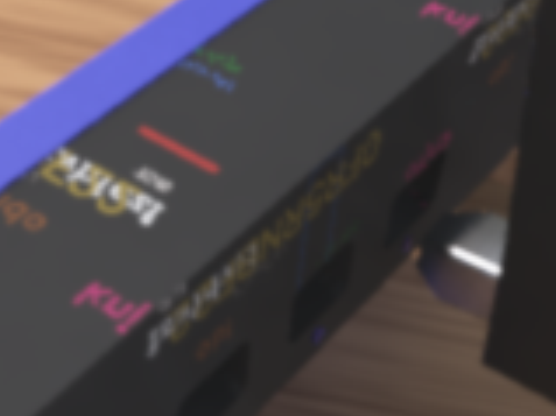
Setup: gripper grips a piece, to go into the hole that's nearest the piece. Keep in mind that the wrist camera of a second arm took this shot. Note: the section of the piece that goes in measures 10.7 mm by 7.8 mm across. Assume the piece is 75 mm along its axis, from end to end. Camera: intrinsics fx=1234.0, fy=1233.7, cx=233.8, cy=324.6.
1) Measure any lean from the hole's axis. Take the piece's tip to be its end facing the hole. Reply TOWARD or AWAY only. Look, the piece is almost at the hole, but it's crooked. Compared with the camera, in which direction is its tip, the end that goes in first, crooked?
TOWARD

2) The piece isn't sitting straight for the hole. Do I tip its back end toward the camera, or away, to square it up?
Toward

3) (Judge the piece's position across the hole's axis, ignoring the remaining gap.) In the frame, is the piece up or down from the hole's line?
It's down from the line in the frame.

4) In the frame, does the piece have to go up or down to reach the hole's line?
It has to go up in the frame.
